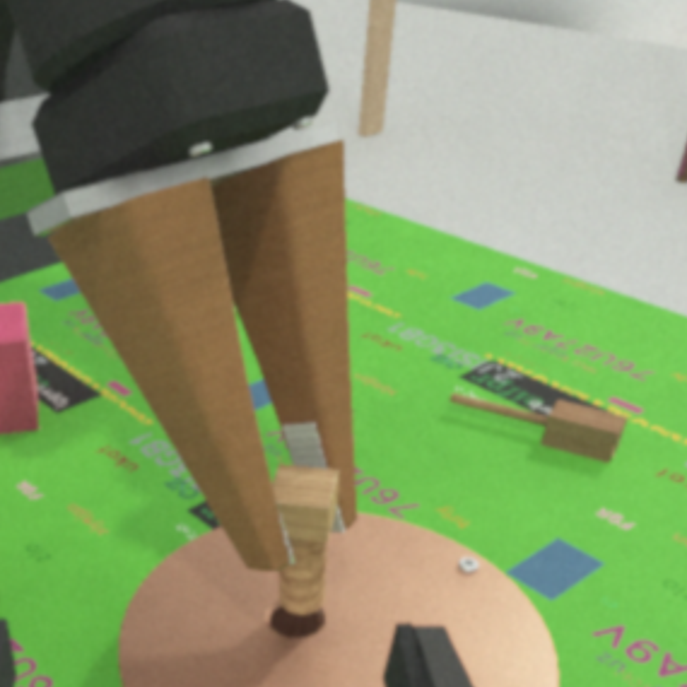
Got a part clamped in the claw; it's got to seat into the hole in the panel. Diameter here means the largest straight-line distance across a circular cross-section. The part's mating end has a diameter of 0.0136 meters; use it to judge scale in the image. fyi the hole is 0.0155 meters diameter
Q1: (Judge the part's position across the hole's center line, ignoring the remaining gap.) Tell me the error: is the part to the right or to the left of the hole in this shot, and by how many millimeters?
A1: To the right, 2 millimeters

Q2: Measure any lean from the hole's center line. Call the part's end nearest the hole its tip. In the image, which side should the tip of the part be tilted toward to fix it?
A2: Left

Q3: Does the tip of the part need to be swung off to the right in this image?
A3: No.

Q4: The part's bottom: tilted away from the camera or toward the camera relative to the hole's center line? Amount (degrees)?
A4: 3° away

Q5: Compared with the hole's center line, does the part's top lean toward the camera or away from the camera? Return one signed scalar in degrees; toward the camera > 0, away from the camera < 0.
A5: 3

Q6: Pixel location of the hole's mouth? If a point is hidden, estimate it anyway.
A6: [295, 617]

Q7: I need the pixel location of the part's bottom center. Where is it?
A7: [301, 597]

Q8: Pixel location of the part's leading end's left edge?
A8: [279, 597]

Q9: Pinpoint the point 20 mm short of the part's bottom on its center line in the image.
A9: [302, 548]

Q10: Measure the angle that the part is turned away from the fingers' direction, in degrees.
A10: 28

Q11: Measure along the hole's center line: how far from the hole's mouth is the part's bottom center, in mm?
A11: 8 mm

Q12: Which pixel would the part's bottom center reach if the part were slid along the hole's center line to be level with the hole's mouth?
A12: [300, 617]
